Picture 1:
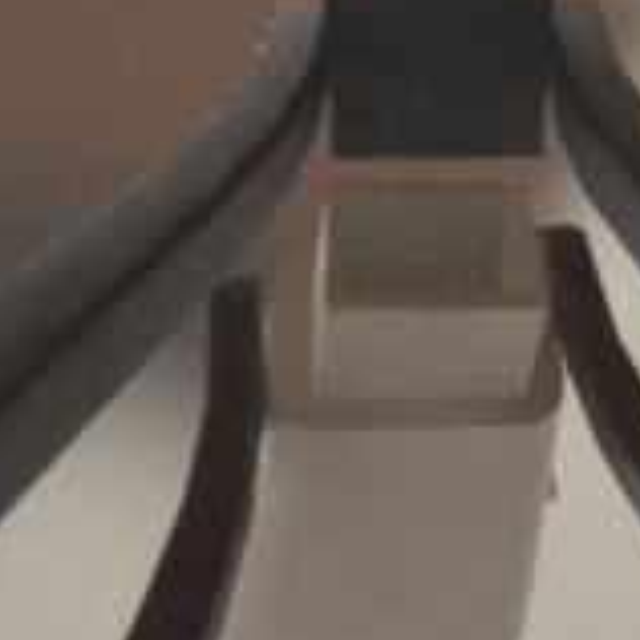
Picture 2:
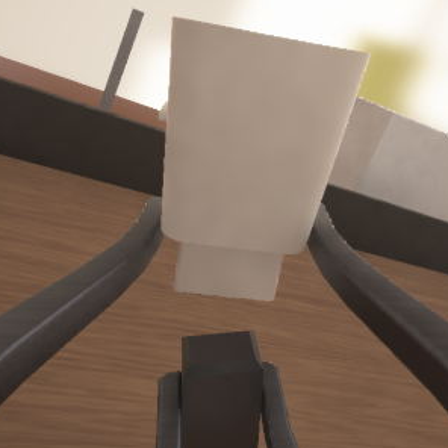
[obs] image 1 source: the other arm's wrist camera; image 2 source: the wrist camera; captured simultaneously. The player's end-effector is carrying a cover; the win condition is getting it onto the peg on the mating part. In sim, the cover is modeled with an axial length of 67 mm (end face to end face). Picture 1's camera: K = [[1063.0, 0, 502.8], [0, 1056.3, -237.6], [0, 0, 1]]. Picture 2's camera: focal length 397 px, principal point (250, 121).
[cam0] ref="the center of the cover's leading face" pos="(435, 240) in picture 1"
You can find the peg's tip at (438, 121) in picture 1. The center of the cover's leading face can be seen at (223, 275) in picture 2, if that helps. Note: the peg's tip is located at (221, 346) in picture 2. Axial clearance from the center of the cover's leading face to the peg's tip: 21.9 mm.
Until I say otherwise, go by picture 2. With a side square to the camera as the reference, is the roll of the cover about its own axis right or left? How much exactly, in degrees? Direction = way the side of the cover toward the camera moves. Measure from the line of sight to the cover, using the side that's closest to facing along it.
right, 8°
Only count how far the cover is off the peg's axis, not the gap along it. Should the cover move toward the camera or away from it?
toward
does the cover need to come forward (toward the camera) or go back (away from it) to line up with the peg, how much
forward, 2 mm
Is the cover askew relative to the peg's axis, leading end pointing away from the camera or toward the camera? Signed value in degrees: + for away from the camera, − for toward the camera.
-1
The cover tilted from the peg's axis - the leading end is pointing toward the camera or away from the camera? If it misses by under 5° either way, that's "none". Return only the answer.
none
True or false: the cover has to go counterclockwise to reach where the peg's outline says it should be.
True.
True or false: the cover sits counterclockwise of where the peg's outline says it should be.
False.
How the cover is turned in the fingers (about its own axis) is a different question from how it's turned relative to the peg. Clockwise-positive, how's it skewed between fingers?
-4°
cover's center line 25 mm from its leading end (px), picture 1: (408, 369)
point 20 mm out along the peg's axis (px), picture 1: (436, 245)
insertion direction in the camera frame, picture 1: [0.04, -0.90, -0.43]
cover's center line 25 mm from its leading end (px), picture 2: (238, 193)
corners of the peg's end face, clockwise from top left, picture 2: (188, 336), (249, 330), (255, 358), (189, 365)
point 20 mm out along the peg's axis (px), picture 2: (223, 286)
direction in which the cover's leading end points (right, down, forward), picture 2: [-0.18, 0.96, 0.21]
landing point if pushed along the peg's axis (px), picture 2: (220, 340)
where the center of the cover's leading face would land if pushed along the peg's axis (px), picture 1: (436, 106)
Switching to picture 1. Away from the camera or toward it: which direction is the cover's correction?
Toward the camera.
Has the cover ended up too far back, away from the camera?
Yes
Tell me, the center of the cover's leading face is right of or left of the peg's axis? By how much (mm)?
0 mm
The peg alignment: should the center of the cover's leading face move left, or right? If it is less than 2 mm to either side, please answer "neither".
neither
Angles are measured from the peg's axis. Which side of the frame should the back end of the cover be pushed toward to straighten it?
Right
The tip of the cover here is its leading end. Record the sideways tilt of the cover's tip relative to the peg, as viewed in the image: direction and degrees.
Right, 8°
